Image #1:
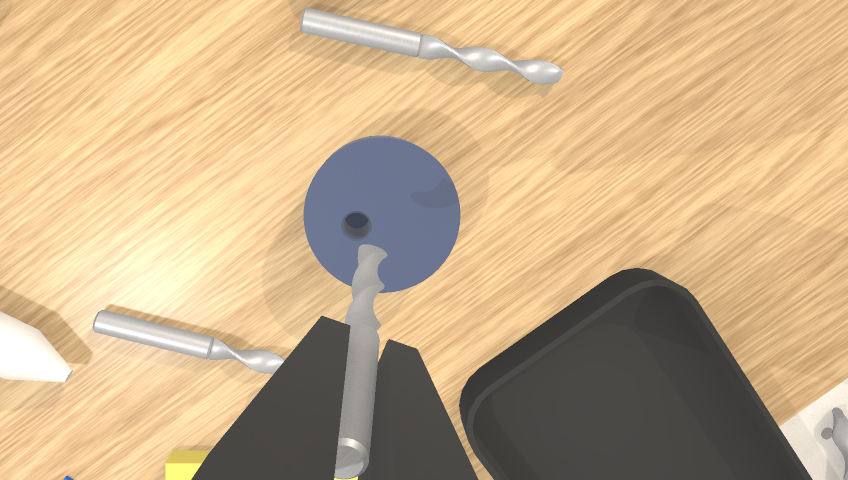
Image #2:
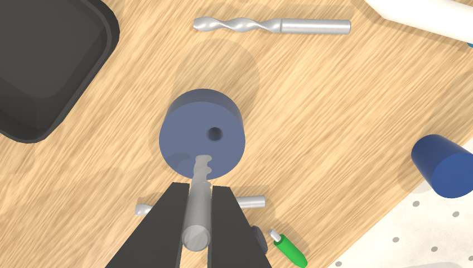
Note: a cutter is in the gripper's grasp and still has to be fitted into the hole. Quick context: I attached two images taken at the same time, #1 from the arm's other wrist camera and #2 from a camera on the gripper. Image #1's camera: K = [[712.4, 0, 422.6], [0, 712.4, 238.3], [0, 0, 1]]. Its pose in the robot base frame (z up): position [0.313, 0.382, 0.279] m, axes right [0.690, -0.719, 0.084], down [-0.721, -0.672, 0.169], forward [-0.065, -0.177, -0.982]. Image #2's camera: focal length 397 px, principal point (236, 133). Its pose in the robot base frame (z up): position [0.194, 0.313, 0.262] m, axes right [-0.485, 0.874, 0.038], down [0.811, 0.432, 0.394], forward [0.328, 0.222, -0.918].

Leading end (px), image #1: (373, 251)
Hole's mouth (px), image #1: (356, 226)
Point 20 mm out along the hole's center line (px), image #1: (355, 235)
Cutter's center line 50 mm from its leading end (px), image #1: (361, 330)
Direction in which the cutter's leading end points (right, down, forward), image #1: [-0.01, -0.36, 0.93]
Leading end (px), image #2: (203, 158)
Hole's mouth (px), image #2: (214, 134)
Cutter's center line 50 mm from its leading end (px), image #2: (200, 188)
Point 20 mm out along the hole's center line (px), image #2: (214, 148)
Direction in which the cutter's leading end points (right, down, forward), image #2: [-0.06, -0.19, 0.98]
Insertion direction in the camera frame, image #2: [-0.04, -0.39, 0.92]
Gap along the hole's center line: 35 mm
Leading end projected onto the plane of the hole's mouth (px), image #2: (205, 133)
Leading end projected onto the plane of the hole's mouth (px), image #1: (371, 232)
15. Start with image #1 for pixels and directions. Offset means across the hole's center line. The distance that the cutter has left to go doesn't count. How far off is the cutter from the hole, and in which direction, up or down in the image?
2 mm down
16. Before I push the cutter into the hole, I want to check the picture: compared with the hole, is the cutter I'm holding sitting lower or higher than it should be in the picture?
lower
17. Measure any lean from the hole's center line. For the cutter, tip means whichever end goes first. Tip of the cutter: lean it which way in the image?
Left
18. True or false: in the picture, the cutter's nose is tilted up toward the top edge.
True
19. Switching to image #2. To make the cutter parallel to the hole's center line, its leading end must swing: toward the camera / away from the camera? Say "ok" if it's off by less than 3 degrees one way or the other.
Toward
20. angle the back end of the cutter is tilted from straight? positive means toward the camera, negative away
+12°
